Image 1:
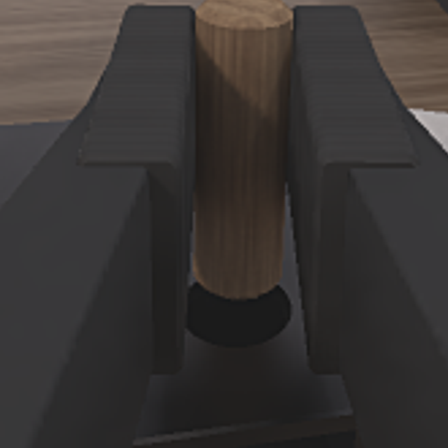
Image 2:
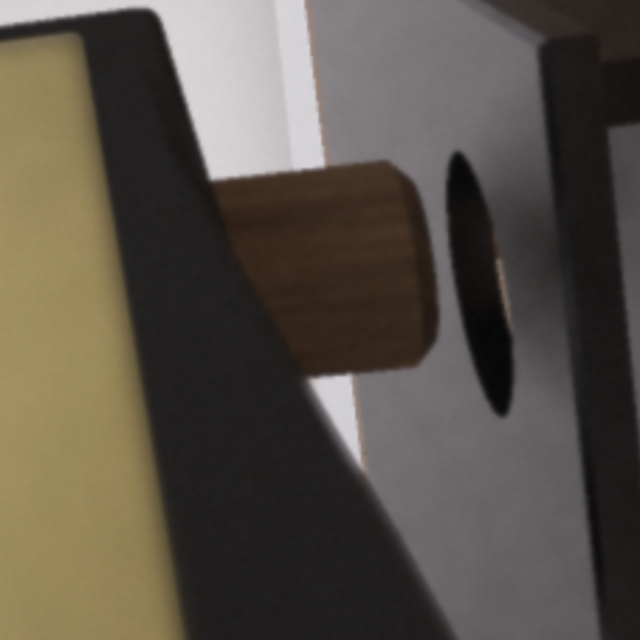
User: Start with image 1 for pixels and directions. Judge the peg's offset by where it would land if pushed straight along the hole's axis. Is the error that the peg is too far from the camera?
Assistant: Yes

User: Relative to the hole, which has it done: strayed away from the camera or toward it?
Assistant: away
